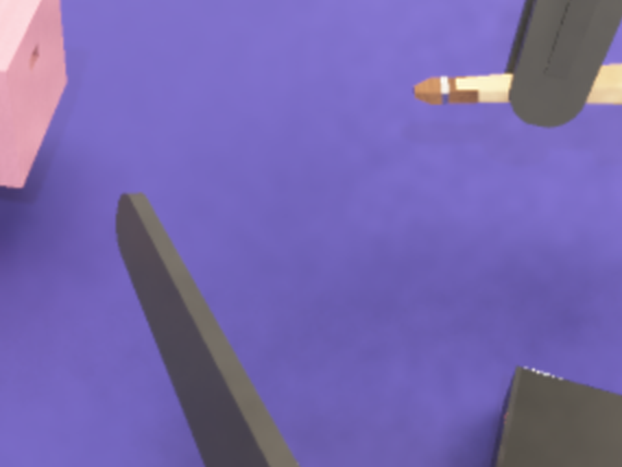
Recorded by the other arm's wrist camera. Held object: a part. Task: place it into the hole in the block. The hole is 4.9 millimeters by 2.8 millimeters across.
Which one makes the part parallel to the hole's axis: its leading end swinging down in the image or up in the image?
Up

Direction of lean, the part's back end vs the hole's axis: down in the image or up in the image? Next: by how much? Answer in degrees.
Up, 8°

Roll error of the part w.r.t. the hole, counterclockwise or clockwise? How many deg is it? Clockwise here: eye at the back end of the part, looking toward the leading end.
Unclear from this view: probably between 11° clockwise and 26° counterclockwise. A closer look or another angle would help.

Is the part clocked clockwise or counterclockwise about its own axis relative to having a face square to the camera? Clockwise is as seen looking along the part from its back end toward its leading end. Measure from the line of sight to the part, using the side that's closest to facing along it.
Counterclockwise

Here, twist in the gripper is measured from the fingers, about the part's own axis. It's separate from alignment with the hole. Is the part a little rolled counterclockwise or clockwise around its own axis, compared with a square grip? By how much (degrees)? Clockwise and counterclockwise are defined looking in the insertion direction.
Can't tell exactly from this view: somewhere between 0° and 38° counterclockwise. I'd look again from closer, or from another side.

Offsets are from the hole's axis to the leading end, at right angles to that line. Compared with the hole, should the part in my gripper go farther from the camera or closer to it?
It should go closer to the camera.

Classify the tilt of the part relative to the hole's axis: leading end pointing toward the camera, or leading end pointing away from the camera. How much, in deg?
Away, 2°

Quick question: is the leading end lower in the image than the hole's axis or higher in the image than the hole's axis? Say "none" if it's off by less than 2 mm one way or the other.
none
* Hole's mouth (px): (34, 58)
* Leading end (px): (414, 91)
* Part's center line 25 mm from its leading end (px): (597, 84)
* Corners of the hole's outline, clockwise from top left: (37, 42), (38, 55), (30, 73), (29, 60)
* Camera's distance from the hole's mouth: 17.7 cm
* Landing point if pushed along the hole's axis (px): (56, 56)
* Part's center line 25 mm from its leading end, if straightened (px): (594, 109)
